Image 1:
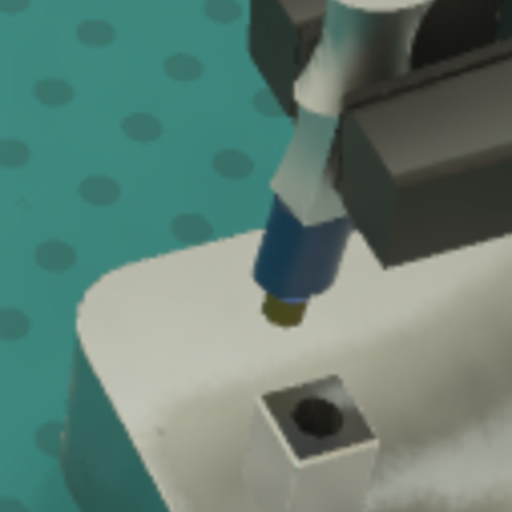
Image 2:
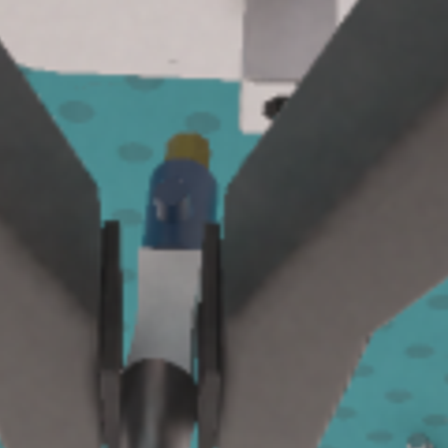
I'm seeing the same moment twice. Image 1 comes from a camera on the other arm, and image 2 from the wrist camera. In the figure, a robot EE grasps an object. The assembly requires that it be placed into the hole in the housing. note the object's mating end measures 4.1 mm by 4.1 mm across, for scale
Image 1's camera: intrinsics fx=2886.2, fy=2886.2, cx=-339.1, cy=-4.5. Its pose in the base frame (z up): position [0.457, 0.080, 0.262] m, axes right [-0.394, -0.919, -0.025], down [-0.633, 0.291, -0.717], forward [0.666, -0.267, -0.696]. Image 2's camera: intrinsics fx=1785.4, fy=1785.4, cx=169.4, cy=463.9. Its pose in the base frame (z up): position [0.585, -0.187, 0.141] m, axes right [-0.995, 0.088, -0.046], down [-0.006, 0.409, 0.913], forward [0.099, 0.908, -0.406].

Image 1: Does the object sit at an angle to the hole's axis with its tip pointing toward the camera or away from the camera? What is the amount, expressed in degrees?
Toward, 6.4°
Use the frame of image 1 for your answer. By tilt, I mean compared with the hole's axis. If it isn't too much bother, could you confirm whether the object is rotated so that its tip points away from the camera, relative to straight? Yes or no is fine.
No
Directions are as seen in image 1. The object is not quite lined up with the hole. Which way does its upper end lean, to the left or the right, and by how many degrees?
To the right, 4.3°
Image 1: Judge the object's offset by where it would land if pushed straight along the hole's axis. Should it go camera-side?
Yes.
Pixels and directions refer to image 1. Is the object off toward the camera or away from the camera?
away from the camera
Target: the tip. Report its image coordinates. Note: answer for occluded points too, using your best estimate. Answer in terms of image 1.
[282, 313]
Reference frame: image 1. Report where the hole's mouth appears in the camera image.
[318, 417]
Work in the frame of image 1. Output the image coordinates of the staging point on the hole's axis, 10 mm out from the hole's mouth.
[332, 351]
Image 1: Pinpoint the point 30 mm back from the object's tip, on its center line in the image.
[353, 82]
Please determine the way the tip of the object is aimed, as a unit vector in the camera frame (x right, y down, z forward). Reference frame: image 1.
[-0.08, 0.77, 0.63]
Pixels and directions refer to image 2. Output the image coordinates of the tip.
[188, 145]
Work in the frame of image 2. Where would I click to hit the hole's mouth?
[286, 110]
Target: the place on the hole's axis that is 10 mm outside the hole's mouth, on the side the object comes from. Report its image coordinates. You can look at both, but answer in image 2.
[284, 196]
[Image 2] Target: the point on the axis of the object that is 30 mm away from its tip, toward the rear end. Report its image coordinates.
[159, 402]
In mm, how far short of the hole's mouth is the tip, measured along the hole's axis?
5 mm
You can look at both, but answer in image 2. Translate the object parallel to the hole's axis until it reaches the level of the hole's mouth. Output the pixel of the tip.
[191, 104]
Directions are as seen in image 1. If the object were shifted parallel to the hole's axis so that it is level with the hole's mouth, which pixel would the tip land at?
[276, 344]
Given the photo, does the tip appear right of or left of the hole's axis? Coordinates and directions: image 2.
Left
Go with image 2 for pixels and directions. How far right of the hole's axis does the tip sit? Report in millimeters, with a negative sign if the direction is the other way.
-9
